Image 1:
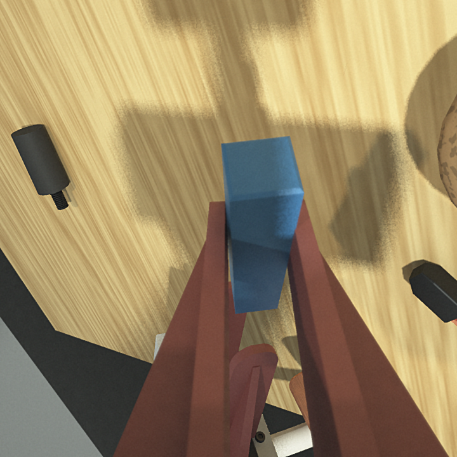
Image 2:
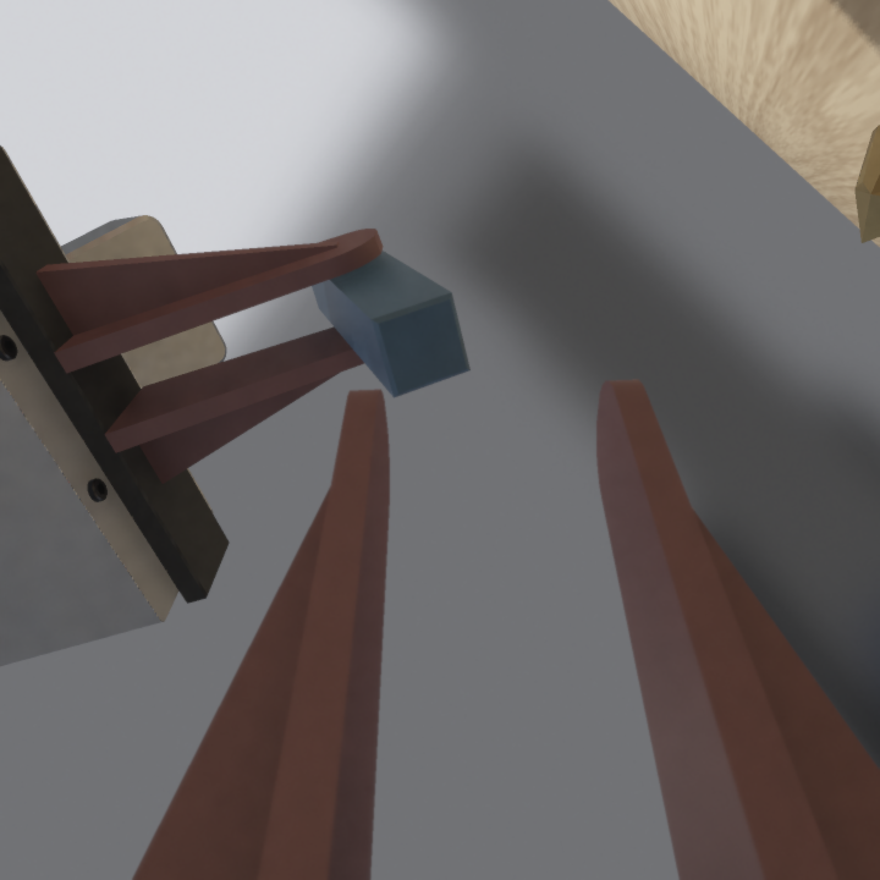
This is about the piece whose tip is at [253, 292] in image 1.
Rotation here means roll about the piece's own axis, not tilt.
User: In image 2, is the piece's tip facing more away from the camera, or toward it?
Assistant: Toward
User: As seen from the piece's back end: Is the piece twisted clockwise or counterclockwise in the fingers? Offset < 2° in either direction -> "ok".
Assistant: Counterclockwise
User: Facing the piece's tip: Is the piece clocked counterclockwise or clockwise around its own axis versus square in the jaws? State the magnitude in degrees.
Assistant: Clockwise, 5.8°
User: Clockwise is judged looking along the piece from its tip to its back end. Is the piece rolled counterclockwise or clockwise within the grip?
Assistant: Clockwise
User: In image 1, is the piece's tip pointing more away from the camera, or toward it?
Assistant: Away
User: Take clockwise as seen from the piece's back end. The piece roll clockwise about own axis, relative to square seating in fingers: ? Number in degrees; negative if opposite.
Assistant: -5.8
